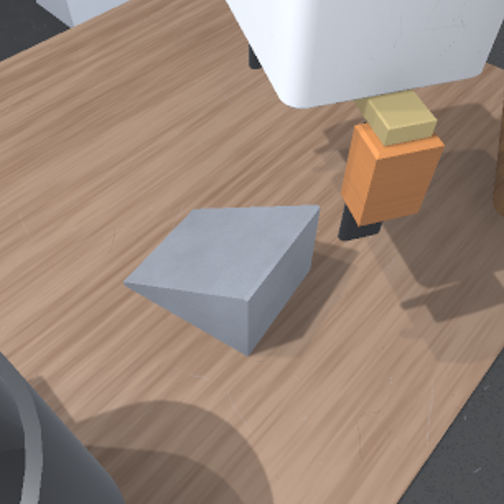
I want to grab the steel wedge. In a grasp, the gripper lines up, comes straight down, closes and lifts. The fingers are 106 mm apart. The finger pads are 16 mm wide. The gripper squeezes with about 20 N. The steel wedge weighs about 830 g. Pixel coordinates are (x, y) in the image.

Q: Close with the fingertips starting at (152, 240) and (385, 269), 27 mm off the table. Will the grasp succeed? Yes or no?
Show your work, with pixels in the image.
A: Way in: clear.
The fingers overlap it by 18 mm from their tips.
They meet a corner or a slope.
That's too steep for friction to hold.
Answer: No
